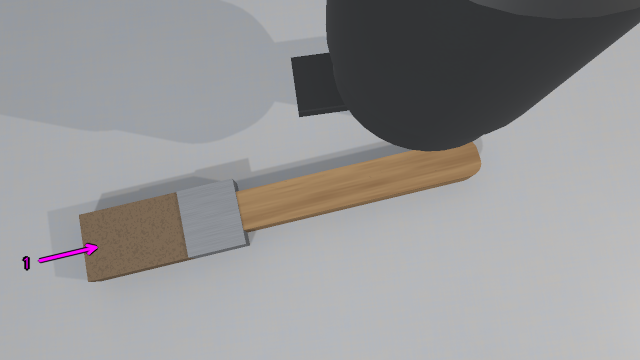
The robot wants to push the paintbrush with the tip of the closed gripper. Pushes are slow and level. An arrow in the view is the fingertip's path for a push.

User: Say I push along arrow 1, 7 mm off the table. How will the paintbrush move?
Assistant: It slides along with almost no turn.
